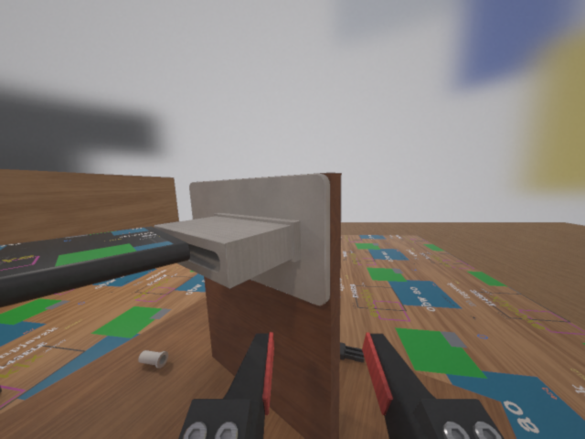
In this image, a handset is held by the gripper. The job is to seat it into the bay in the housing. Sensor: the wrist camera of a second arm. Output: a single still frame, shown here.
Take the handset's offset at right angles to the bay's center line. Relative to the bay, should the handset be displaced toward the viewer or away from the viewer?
Toward the viewer

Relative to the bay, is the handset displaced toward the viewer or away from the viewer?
Away from the viewer

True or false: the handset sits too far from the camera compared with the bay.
True

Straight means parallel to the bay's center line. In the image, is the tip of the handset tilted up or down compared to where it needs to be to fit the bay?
down

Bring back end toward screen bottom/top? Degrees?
Toward screen bottom, 2°

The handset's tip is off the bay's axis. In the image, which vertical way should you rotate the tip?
Up

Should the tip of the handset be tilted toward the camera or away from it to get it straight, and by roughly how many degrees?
Away from the camera, 6°

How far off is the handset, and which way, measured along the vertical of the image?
8 mm toward the top

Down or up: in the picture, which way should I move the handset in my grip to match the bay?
down

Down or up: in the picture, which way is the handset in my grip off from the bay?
up
